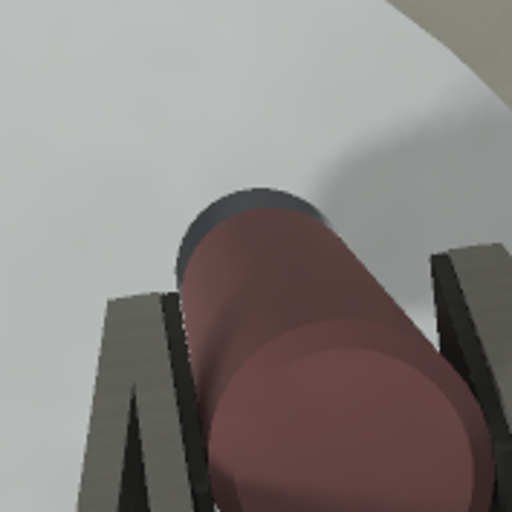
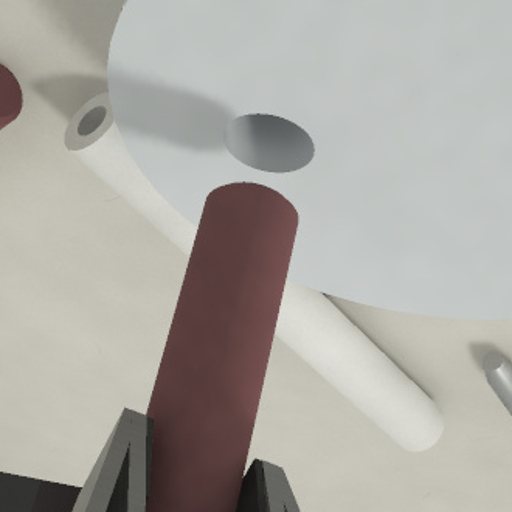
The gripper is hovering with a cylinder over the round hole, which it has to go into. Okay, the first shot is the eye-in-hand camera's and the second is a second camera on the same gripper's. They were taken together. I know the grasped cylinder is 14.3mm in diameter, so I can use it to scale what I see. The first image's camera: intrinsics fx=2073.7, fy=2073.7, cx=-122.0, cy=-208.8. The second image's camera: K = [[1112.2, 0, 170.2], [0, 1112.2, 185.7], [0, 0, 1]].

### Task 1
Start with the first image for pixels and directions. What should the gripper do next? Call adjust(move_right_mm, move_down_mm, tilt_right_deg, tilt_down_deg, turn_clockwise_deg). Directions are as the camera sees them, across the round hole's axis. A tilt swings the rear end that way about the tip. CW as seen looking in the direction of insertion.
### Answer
adjust(0.0, -0.1, 0, 0, 0)
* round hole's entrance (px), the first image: (262,275)
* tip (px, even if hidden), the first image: (272,297)
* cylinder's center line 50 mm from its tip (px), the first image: (333,426)
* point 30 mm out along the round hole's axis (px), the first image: (288,331)
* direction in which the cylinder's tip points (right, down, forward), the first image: [0.12, 0.10, 0.99]
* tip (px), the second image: (253,205)
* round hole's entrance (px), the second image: (268,144)
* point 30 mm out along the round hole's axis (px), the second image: (227,307)
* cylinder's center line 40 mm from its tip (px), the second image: (192,451)
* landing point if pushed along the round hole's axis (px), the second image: (268,143)
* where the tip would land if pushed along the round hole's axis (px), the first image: (263,277)
